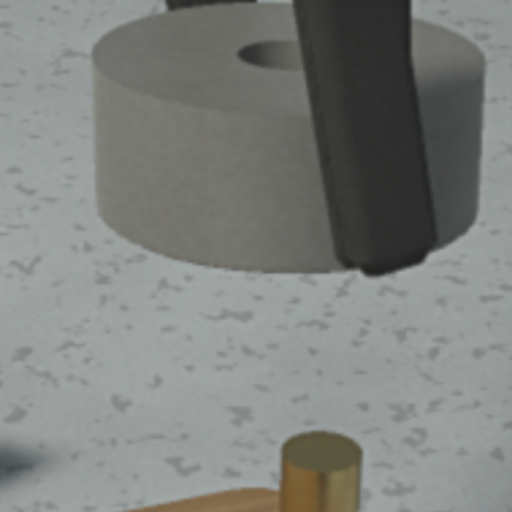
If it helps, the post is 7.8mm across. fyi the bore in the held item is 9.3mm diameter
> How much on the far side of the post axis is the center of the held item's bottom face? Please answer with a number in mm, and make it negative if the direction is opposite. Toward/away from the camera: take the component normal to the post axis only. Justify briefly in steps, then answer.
Lower end at (288, 205), post at (321, 451)
Gap along the axis ≈ 22.0 mm
Pushed straight on, it lands at (280, 415)
Its miss has a component of 34.3 px farther from the camera
Scale that way ≈ 5.19 px/mm
Offset = 34.3 / 5.19 = 6.6 mm
Final answer: +6.6
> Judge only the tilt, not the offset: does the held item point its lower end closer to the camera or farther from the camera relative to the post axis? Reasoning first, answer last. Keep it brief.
Lower end at (288, 205)
10 mm back along its center line: (288, 99)
If it were straight, that would be at (291, 102)
The difference has a component of 3.5 px farther from the camera
At about 4.27 px/mm, that's 3.5 / 4.27 = 0.8 mm
Its upper end leans asin(0.8 / 10) = 5° that way, so its lower end points closer to the camera
Final answer: Closer
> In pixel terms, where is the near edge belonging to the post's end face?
(321, 472)
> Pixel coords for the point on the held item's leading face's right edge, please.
(477, 210)
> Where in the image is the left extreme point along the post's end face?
(280, 449)
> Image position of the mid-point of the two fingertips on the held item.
(305, 185)
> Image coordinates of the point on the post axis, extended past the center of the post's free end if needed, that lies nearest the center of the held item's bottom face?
(332, 238)
